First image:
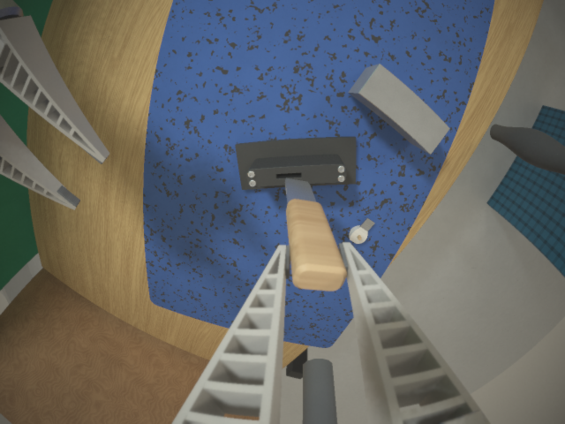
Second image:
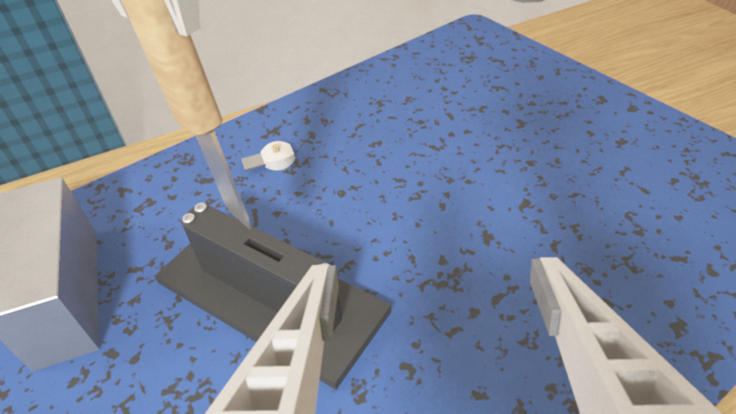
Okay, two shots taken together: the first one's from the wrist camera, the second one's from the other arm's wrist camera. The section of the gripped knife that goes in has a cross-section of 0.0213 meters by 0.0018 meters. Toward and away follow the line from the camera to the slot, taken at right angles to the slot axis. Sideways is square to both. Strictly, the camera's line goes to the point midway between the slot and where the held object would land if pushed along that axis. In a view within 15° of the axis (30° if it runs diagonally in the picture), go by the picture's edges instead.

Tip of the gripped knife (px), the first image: (296, 180)
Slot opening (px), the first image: (288, 175)
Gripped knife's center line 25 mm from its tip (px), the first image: (299, 191)
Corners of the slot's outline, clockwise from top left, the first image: (276, 174), (301, 172), (301, 177), (276, 178)
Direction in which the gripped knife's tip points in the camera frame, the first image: [-0.04, -0.47, 0.88]
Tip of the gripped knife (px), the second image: (240, 220)
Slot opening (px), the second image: (263, 249)
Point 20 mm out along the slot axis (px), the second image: (255, 222)
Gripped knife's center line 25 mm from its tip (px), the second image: (224, 181)
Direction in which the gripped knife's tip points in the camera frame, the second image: [0.14, 0.73, 0.67]
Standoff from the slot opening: 20.1 mm
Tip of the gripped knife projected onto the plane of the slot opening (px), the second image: (249, 246)
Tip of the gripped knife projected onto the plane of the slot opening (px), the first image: (296, 173)

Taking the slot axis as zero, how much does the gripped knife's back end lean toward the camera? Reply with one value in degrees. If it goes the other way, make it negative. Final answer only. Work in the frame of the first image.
1

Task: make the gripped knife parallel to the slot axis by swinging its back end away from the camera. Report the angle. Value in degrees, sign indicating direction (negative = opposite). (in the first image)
1

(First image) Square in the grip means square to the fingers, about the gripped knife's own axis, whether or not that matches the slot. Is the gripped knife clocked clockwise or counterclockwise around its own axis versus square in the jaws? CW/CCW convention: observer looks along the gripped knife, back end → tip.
Clockwise

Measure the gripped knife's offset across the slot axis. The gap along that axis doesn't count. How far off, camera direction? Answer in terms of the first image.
3.5 mm too close to the camera.

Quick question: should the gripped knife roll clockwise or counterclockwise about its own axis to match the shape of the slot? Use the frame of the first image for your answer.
Counterclockwise

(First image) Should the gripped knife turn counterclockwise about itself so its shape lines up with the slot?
Yes
